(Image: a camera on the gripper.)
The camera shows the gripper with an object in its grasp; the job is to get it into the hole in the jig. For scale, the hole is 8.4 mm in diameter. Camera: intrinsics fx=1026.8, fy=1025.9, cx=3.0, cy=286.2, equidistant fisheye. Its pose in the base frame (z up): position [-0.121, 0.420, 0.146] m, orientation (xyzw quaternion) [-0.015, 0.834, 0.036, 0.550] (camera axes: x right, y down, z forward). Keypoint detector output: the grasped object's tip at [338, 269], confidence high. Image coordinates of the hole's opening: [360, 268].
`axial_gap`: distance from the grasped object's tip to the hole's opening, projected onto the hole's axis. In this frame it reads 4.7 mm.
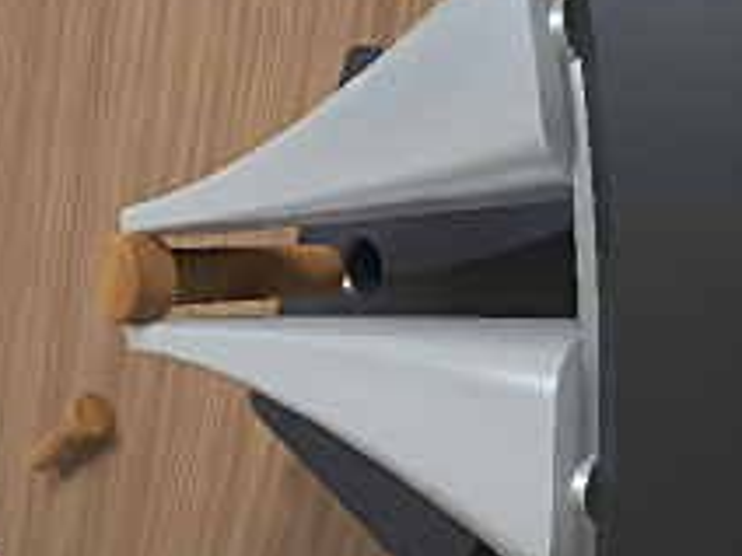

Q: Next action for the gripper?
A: It's lined up and straight, so slide it straight in.

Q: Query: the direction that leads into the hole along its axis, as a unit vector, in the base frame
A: [0.00, 0.00, -1.00]

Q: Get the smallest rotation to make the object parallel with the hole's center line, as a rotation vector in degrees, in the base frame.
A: [0, 0, 0]

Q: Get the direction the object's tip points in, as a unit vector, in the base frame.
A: [0.00, 0.00, -1.00]
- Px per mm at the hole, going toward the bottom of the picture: 6.3
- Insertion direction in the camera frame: [0.92, -0.04, 0.39]
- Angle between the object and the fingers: 90 degrees
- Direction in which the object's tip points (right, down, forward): [0.92, -0.04, 0.39]
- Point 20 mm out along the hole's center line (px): [262, 272]
